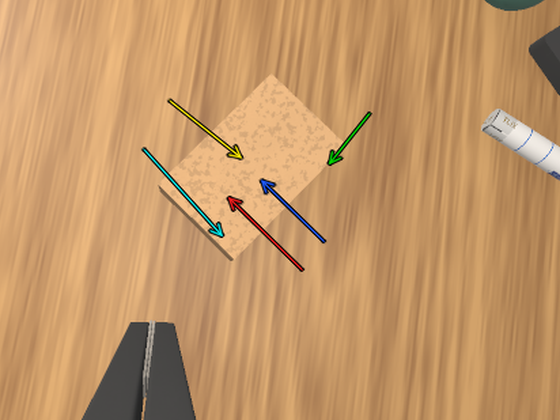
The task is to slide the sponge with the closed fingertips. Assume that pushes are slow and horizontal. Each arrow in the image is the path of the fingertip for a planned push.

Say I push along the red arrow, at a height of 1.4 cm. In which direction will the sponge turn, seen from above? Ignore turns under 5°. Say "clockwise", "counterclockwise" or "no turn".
clockwise
